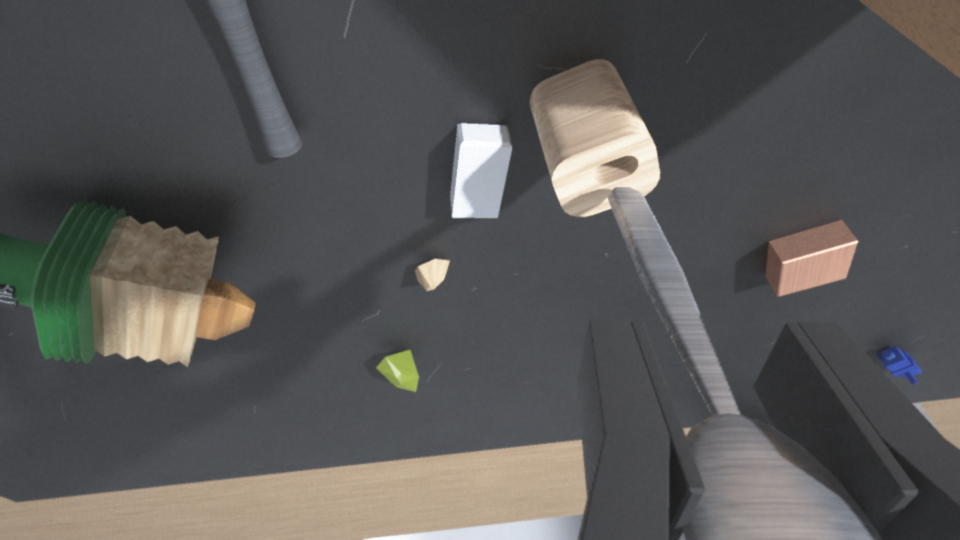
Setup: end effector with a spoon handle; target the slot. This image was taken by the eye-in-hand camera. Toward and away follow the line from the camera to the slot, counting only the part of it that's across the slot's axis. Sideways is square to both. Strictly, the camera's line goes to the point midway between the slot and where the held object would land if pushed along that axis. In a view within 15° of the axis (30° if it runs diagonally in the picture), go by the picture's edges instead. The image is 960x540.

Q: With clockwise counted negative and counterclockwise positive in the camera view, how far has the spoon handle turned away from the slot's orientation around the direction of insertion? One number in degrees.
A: -24°

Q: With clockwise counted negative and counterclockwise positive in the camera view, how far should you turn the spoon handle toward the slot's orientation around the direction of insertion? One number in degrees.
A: +24°

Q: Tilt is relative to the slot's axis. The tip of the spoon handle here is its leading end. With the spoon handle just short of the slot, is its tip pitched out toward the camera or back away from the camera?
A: Back away from the camera

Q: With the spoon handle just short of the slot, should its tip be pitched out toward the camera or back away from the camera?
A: Out toward the camera

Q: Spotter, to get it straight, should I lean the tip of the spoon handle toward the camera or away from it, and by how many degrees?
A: Toward the camera, 15°

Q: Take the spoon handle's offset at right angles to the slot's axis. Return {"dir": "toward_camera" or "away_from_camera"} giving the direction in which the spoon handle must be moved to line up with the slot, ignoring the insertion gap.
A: {"dir": "toward_camera"}

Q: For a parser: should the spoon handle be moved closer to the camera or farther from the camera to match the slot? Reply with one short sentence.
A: It should be moved closer to the camera.

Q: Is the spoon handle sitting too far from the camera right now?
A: Yes
